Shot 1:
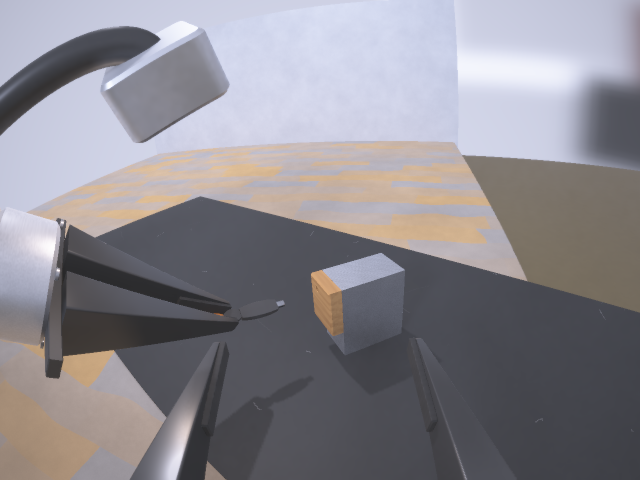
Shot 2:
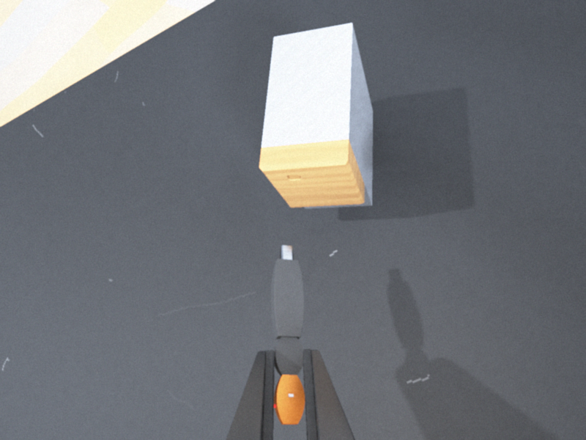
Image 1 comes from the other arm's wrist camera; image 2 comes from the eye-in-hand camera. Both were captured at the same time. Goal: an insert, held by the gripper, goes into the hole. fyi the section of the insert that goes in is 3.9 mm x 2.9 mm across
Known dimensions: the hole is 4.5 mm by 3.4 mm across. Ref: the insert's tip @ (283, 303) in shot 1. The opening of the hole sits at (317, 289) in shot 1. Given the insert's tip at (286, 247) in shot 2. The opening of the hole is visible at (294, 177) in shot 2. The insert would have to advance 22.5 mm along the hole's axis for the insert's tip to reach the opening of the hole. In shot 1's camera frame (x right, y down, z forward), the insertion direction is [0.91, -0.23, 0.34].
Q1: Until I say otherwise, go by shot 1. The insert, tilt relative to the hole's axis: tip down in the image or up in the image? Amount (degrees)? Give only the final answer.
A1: down, 1°

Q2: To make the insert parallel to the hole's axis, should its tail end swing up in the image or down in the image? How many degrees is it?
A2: down, 1°

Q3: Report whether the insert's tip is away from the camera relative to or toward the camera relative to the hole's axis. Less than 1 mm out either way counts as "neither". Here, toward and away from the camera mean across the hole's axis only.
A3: away

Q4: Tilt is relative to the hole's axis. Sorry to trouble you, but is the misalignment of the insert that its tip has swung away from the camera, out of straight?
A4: Yes

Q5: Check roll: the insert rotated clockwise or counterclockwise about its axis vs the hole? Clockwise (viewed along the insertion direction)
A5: clockwise

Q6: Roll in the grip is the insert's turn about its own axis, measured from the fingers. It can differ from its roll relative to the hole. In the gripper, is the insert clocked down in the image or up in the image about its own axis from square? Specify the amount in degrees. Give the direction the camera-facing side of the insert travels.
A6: Can't tell exactly from this view: probably between 3° up and 26° down. A closer look or another angle would help.

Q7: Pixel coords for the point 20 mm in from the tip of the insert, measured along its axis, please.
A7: (254, 310)

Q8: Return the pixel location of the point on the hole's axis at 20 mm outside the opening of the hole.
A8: (287, 297)

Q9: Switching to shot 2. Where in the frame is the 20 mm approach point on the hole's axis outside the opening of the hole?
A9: (289, 235)

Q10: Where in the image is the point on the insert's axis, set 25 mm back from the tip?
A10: (287, 324)

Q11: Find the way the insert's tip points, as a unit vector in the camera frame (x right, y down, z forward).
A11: [-0.02, -0.87, 0.49]

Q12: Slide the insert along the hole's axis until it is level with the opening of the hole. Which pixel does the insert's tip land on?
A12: (291, 184)

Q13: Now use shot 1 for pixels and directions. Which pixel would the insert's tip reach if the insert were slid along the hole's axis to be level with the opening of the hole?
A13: (316, 293)

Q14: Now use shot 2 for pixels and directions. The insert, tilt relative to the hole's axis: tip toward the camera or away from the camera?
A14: away

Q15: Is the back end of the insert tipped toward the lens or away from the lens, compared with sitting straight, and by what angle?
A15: Toward the lens, 9°
